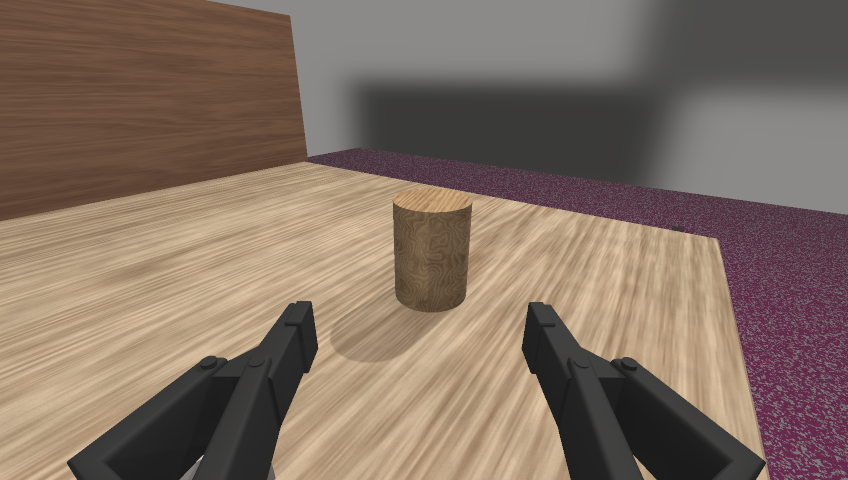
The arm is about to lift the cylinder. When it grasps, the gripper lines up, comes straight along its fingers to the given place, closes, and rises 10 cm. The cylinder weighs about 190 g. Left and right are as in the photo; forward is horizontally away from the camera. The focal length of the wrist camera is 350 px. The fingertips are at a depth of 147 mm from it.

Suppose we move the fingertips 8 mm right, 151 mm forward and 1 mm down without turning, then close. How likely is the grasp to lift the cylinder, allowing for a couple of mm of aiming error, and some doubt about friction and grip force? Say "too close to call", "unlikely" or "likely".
too close to call

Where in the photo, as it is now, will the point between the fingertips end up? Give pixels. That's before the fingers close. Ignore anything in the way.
(431, 210)

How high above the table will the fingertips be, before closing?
84 mm
